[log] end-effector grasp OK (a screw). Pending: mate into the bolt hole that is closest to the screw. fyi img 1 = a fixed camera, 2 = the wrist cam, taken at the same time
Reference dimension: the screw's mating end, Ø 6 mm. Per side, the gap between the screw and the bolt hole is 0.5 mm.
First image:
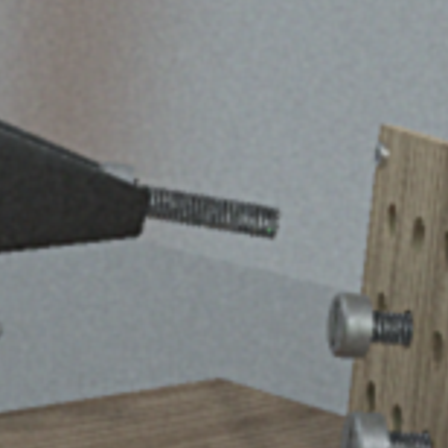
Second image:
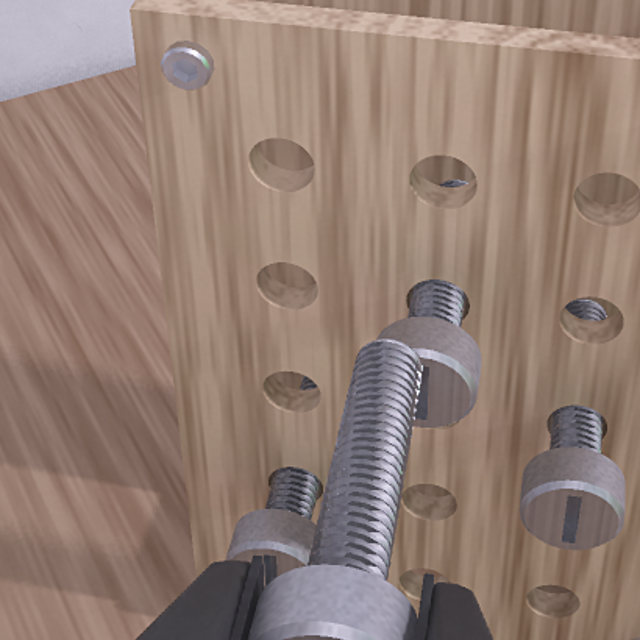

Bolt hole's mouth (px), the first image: (417, 235)
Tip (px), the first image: (275, 223)
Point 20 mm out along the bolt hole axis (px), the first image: (308, 226)
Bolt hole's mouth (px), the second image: (443, 182)
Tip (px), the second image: (389, 363)
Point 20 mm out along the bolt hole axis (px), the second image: (415, 318)
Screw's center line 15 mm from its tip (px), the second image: (363, 493)
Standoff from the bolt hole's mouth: 25.7 mm
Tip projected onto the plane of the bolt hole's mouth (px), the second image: (429, 182)
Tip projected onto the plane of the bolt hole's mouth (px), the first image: (415, 235)
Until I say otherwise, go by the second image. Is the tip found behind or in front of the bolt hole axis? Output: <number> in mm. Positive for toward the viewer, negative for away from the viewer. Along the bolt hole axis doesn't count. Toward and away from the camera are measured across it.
-0.3
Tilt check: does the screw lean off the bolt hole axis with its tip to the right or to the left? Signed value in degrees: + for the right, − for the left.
-1
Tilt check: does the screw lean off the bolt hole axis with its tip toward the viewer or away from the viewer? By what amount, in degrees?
5 degrees away
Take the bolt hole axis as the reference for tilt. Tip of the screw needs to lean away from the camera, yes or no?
No
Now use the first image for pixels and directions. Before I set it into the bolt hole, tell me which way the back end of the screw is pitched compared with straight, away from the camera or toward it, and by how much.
Toward the camera by 2°
